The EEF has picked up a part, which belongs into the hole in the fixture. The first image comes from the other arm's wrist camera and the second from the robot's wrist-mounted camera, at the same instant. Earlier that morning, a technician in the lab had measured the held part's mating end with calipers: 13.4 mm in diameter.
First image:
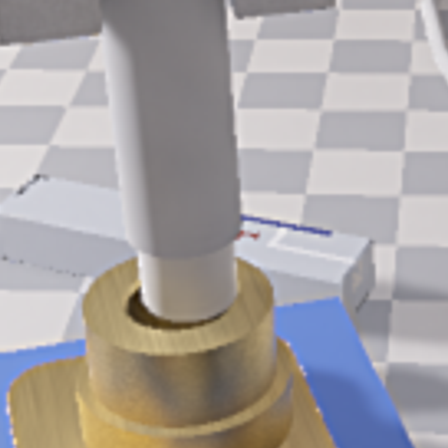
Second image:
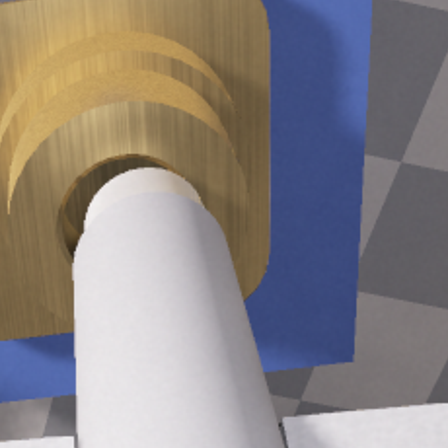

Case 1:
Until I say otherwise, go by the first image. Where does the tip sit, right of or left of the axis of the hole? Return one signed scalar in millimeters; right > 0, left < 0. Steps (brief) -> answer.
Tip at (191, 295), hole at (177, 298)
Gap along the axis ≈ 0.3 mm
Pushed straight in, it lands at (191, 297)
Its miss has a component of 13.4 px right
Scale that way ≈ 7.19 px/mm
Offset = 13.4 / 7.19 = 1.9 mm
Answer: +1.9
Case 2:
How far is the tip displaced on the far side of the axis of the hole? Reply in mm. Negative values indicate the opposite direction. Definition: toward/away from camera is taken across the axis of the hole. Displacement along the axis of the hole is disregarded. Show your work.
The first image: tip at (191, 295), hole at (177, 298)
The second image: tip at (144, 225), hole at (127, 224)
Let g be the gap along the axis, d the offset away from the first image's camera, and s the offset to the right in the first image
s ≈ 1.9 mm
In the first image it looks 0.3 mm out along the axis: 0.84 g + 0.54 d = 0.3
In the second image it looks 0.4 mm out along the axis: 0.37 g - 0.9 d + 0.22 s = 0.4
Solving: g = 0.3 mm, d = 0.1 mm
Answer: +0.1
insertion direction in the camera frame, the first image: [0.03, 0.86, 0.51]
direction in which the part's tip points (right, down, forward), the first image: [0.05, 0.85, 0.52]
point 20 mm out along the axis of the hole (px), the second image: (140, 302)
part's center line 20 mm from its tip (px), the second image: (156, 305)
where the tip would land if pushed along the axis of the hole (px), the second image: (143, 224)
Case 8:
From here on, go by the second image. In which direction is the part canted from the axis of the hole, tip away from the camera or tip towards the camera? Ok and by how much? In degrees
0 degrees
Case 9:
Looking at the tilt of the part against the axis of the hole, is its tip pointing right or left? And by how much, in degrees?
1 degree right
